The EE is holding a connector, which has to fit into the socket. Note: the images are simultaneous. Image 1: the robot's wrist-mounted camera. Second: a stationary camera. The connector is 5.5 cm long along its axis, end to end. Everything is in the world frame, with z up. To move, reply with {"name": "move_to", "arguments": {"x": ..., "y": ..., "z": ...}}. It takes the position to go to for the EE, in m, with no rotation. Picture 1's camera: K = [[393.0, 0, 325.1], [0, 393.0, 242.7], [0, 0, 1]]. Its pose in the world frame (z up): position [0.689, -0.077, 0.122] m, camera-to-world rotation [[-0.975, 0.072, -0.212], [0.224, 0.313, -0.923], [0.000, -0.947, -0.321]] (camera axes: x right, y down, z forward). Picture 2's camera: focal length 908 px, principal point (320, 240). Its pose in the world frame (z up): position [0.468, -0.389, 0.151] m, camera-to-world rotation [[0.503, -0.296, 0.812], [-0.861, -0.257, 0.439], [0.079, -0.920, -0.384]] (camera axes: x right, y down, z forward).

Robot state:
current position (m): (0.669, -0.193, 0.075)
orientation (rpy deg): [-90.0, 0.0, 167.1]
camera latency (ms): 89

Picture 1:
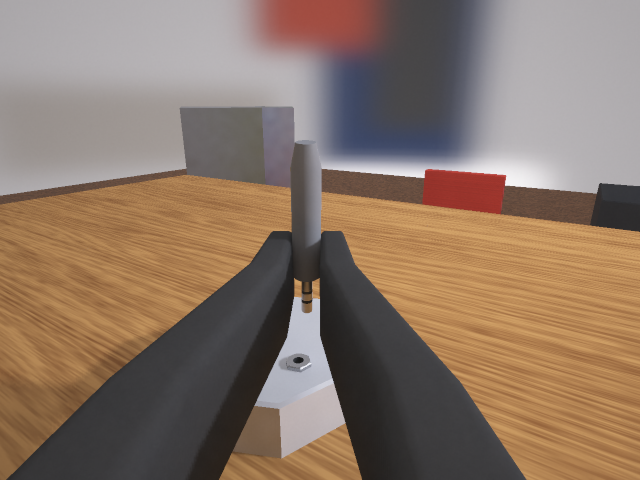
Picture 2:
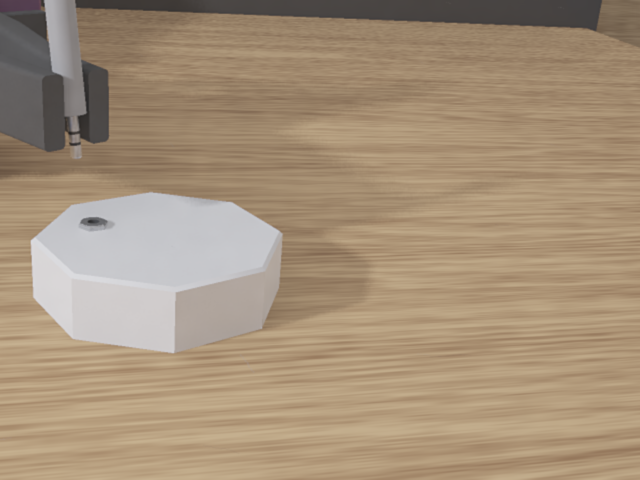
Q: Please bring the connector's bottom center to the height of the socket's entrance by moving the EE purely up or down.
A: {"name": "move_to", "arguments": {"x": 0.669, "y": -0.193, "z": 0.054}}
